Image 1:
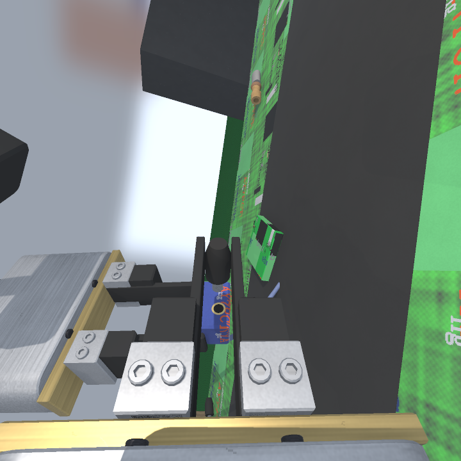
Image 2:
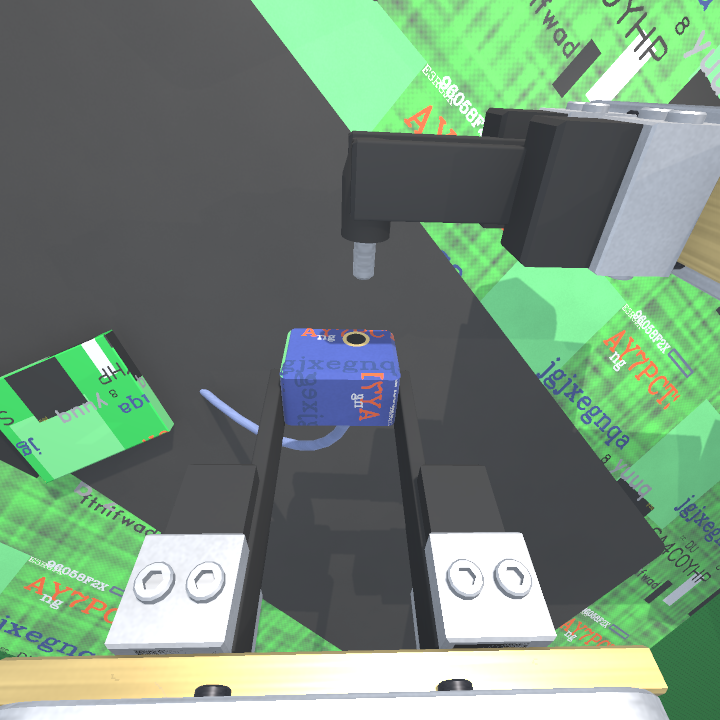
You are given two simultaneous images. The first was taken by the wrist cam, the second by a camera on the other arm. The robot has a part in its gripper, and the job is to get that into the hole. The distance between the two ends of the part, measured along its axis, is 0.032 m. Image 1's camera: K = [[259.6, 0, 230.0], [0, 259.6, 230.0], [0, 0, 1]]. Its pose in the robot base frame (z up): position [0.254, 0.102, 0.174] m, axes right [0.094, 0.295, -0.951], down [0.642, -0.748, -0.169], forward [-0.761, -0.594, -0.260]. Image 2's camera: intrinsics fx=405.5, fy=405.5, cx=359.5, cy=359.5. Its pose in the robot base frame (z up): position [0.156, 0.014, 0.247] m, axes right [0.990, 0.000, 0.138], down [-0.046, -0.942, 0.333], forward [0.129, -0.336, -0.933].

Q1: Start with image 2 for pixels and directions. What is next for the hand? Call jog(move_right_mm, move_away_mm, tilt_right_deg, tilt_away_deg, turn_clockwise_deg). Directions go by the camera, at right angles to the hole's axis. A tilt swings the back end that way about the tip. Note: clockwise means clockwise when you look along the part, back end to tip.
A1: jog(-1.2, -0.2, 0, -2, 0)
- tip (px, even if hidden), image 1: (217, 288)
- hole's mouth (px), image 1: (218, 308)
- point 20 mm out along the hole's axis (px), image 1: (217, 286)
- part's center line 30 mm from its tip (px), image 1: (218, 246)
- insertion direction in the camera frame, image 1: [0.00, 0.76, 0.64]
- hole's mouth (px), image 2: (356, 339)
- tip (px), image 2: (363, 277)
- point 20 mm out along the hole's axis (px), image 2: (358, 275)
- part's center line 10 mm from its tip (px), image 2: (365, 239)
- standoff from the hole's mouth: 19.6 mm
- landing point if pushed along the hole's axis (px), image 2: (360, 338)
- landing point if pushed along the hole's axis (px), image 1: (218, 310)
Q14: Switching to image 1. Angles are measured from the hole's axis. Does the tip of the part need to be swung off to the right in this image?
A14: Yes.
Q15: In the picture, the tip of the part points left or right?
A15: left
